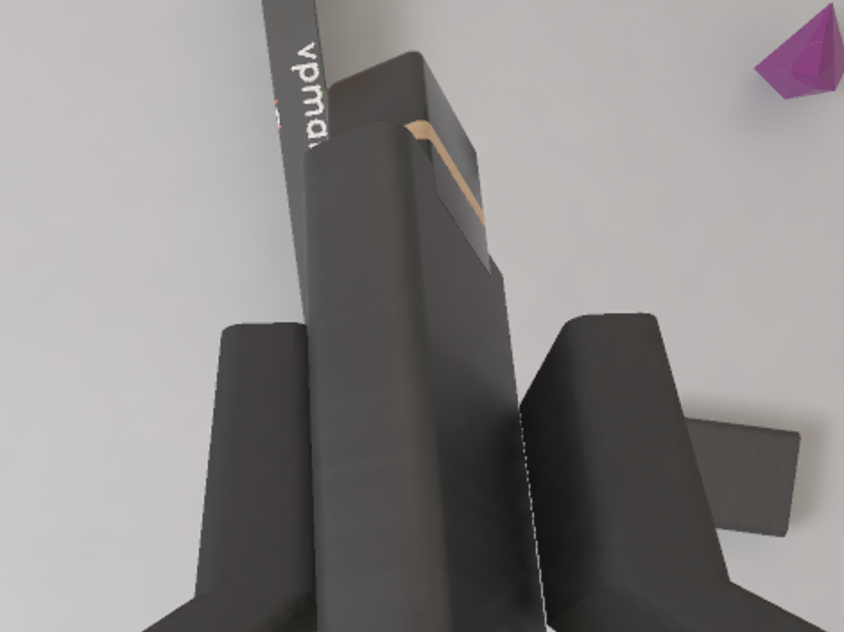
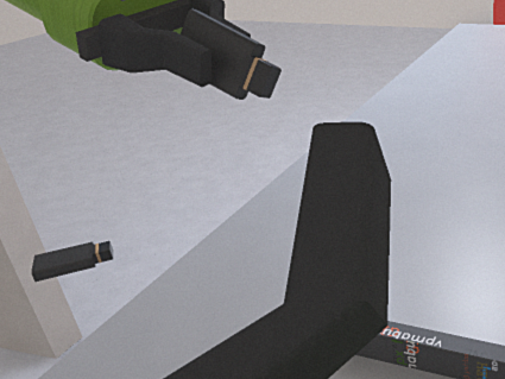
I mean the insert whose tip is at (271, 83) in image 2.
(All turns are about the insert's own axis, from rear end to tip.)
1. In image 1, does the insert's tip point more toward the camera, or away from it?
away
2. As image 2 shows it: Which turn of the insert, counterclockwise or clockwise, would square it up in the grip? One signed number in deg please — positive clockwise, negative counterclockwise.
-28
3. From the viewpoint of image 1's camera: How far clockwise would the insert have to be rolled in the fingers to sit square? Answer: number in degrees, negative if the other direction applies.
28
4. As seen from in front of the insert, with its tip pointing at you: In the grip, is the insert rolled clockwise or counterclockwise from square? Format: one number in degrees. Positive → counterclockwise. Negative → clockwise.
-28
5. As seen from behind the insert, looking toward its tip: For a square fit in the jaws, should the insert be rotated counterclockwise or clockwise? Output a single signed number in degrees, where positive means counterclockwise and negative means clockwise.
-28
